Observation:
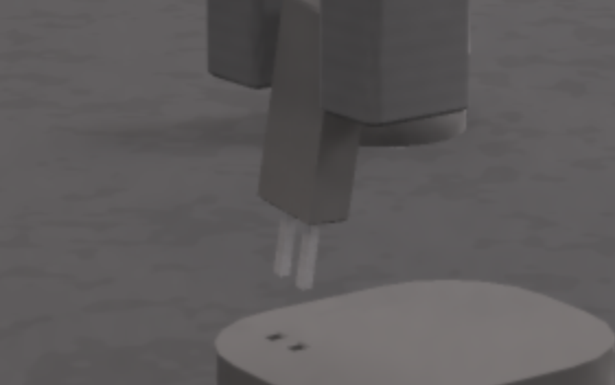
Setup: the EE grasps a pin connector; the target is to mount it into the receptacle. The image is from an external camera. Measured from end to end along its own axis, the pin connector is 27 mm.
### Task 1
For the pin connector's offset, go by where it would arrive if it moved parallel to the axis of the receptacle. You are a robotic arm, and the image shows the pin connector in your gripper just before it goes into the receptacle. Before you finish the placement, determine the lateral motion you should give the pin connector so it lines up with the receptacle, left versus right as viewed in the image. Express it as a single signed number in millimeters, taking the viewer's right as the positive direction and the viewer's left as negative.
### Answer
-1 mm
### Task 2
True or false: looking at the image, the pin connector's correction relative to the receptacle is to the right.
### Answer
False
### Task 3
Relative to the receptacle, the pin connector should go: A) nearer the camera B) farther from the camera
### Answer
A
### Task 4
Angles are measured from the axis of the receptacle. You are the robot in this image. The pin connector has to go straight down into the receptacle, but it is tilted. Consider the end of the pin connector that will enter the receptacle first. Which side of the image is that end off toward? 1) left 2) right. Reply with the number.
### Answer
1
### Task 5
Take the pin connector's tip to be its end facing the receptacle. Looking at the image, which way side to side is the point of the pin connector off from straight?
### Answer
Left
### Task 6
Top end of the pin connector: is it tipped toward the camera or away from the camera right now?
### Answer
toward
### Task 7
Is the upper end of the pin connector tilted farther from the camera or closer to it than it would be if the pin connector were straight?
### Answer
closer
